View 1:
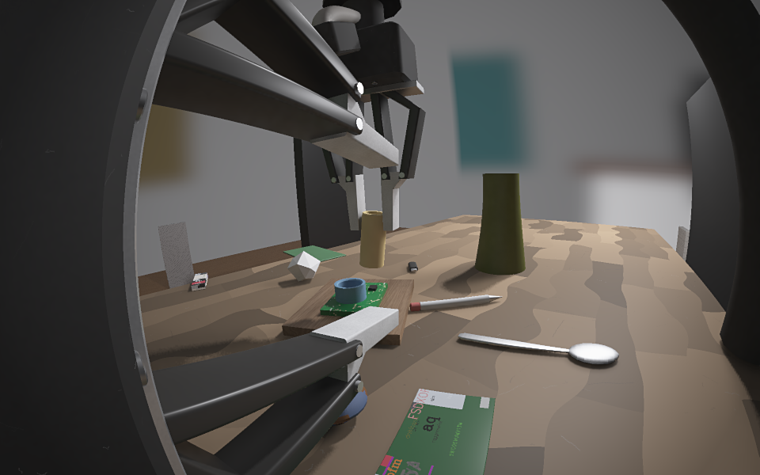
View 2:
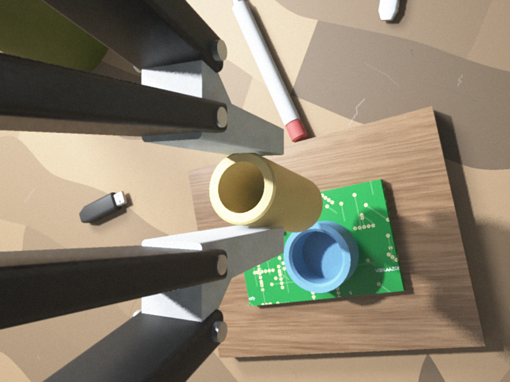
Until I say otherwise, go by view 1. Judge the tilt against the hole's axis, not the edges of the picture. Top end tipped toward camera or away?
toward
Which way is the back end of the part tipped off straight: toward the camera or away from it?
The back end is tipped toward the camera.
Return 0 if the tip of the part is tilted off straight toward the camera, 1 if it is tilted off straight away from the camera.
1
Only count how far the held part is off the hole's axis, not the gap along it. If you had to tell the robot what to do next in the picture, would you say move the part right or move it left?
I'd say move it left.
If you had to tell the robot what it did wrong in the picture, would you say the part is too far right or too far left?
I'd say it's too far right.
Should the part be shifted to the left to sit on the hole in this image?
Yes
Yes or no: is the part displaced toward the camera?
Yes
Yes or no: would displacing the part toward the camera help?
No
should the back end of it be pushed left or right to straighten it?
left
